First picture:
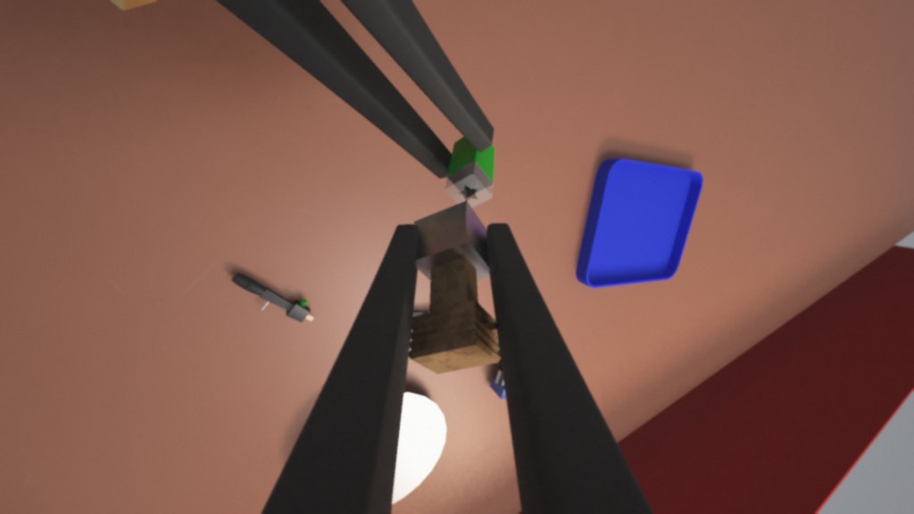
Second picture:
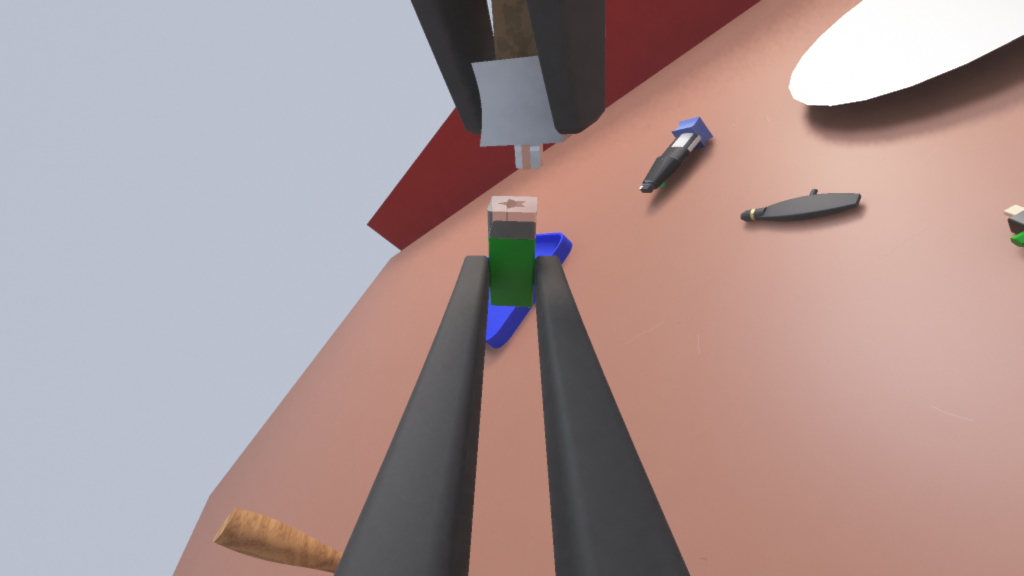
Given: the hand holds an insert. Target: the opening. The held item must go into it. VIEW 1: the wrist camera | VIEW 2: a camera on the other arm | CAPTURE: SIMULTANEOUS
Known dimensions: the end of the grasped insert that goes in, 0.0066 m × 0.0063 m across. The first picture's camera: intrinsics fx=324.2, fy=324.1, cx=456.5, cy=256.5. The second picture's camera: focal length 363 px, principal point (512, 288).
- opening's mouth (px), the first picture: (468, 193)
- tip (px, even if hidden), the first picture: (452, 214)
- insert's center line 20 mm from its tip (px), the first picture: (453, 264)
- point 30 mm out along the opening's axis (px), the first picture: (460, 263)
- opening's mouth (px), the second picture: (513, 203)
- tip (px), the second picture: (530, 167)
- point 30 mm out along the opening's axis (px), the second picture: (514, 65)
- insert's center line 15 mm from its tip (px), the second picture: (526, 96)
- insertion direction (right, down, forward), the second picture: [-0.01, 0.84, 0.54]
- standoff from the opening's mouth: 9.5 mm
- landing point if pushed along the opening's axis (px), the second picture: (528, 206)
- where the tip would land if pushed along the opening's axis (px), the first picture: (456, 195)
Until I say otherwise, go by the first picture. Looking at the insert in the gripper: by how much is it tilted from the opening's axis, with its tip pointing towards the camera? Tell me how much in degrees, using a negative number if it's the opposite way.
1
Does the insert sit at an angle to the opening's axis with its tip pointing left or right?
left
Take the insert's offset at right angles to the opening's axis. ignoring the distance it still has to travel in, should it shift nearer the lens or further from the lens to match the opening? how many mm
nearer the lens, 1.5 mm
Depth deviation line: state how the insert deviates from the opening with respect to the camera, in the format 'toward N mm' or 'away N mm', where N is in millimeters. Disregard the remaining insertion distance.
away 1.5 mm
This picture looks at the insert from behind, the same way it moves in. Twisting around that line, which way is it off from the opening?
Clockwise.
